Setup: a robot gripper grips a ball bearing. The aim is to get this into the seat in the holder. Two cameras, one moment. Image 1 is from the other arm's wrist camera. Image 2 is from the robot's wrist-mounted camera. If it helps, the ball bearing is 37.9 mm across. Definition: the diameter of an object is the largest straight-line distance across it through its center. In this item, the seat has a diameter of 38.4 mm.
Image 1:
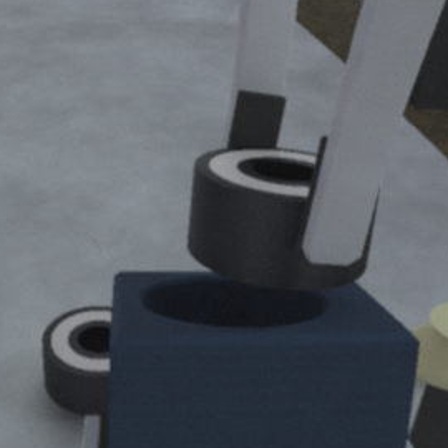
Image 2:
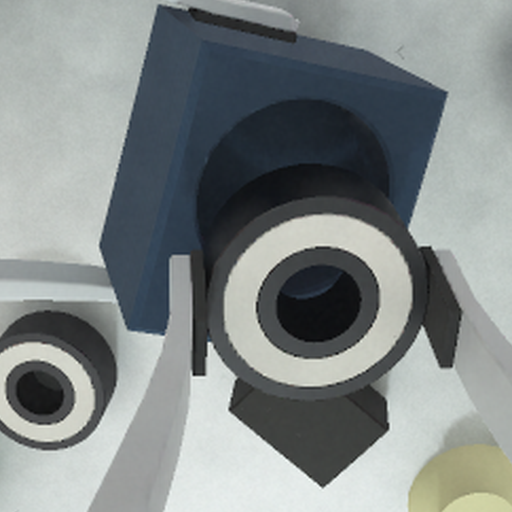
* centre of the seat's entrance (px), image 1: [234, 298]
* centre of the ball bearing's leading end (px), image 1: [277, 251]
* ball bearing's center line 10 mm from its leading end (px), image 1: [283, 206]
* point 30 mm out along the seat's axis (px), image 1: [238, 154]
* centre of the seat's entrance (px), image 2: [297, 199]
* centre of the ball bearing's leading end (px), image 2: [305, 262]
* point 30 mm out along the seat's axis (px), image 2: [353, 259]
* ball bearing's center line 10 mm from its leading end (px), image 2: [312, 285]
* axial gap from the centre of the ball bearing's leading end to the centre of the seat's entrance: 10 mm
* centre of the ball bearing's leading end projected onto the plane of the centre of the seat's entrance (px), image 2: [289, 243]
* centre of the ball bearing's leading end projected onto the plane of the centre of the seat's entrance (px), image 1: [274, 297]
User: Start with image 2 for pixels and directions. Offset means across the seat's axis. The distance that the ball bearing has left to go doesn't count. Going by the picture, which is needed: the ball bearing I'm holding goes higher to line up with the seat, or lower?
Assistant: higher
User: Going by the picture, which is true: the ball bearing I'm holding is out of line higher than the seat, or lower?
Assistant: lower
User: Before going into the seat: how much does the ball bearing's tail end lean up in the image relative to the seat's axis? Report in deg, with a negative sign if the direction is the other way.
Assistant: 0
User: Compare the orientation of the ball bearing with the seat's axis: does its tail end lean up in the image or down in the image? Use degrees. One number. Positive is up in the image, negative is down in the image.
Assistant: 0
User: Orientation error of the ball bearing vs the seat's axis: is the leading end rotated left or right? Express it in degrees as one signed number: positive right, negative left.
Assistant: 11
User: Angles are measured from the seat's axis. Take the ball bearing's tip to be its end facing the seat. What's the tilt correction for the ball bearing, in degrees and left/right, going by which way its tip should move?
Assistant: 11° left
